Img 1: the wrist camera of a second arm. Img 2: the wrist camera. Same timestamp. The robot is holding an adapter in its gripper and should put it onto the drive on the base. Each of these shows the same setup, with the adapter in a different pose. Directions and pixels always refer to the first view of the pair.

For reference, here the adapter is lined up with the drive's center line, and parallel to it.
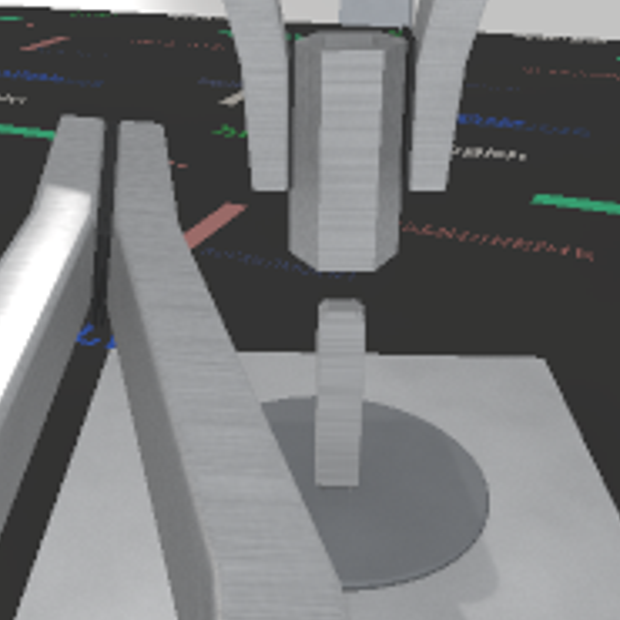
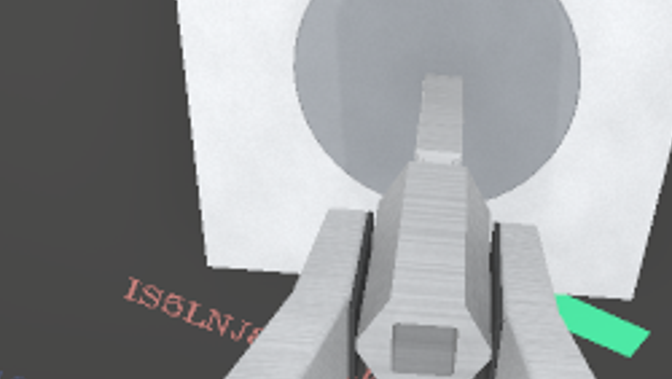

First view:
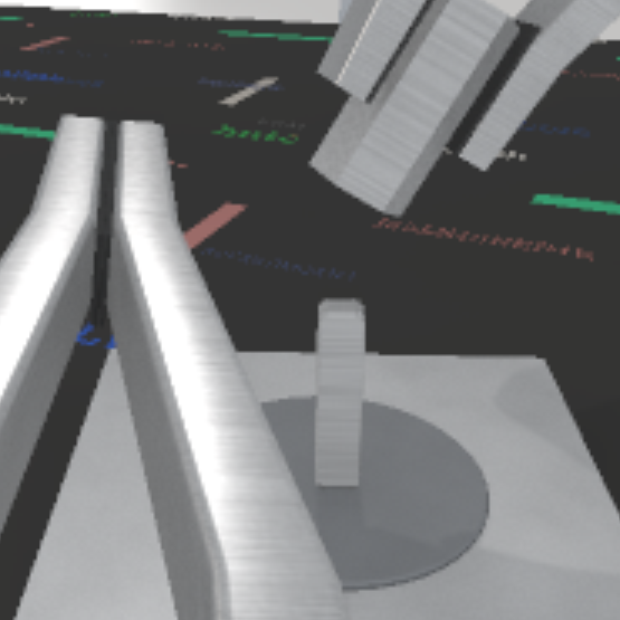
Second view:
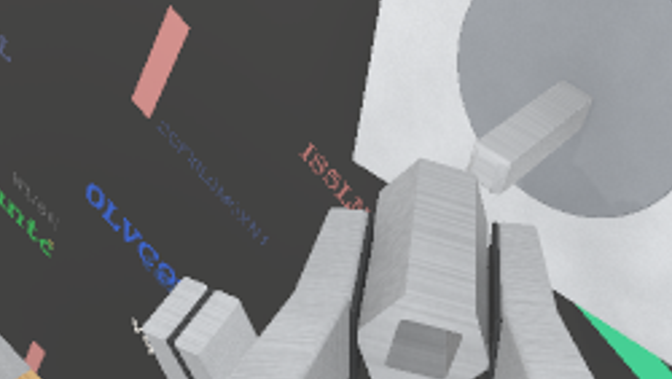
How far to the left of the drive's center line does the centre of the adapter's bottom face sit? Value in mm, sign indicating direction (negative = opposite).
-2
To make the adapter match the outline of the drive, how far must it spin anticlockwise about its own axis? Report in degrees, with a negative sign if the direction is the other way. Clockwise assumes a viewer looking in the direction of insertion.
+1.4
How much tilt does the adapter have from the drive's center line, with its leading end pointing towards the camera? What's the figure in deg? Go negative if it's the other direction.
+12.9
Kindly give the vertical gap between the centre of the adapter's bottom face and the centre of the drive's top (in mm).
24

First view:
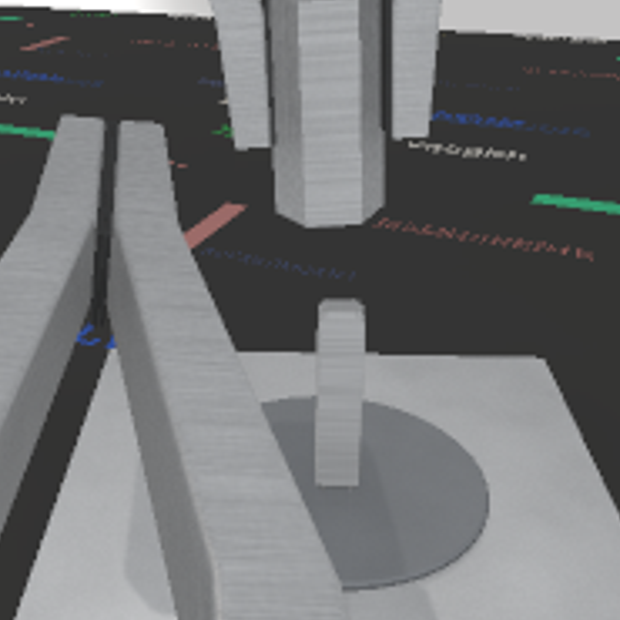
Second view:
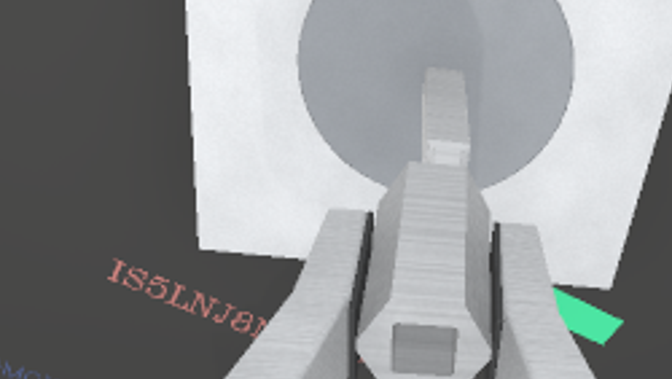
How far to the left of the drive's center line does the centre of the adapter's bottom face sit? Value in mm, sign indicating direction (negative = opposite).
+3
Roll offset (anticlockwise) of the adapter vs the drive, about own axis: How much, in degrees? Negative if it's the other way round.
+3.2
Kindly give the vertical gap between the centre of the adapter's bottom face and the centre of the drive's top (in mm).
21

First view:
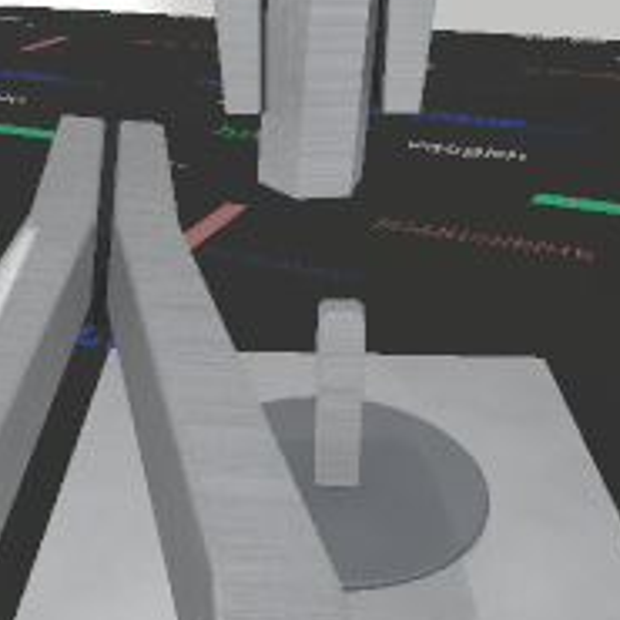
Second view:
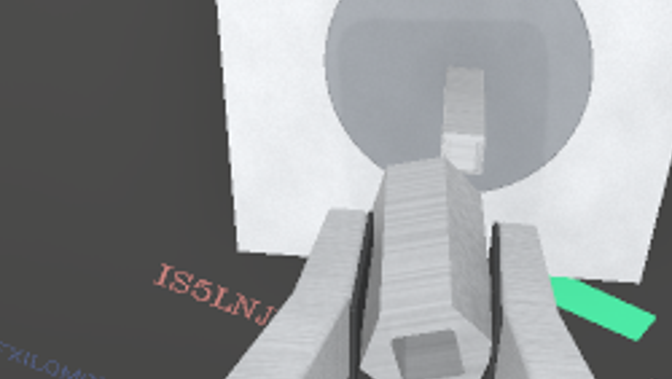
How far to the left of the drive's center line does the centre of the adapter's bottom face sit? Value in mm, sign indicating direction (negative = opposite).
+7
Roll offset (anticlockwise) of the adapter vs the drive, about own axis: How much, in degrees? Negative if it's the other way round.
+14.9
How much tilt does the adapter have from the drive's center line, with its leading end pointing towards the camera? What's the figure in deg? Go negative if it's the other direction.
-3.5
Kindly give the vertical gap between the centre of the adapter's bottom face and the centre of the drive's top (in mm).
27

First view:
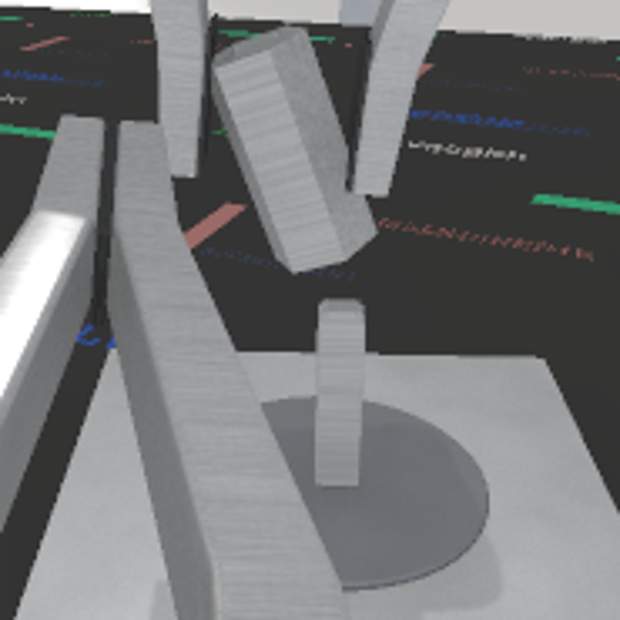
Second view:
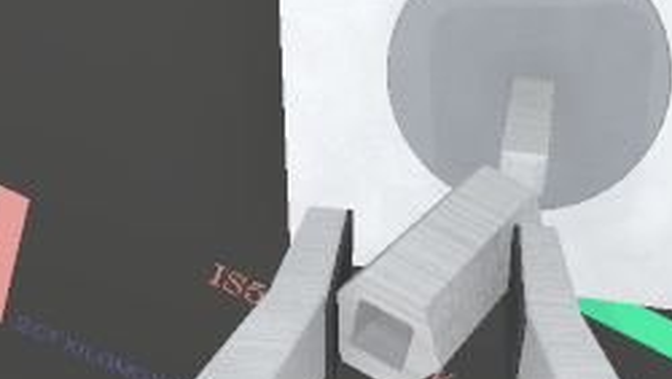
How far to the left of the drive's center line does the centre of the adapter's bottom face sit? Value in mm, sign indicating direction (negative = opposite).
+3
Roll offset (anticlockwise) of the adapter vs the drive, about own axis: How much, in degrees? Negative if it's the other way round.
-10.0
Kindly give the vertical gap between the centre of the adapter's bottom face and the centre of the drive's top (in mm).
14
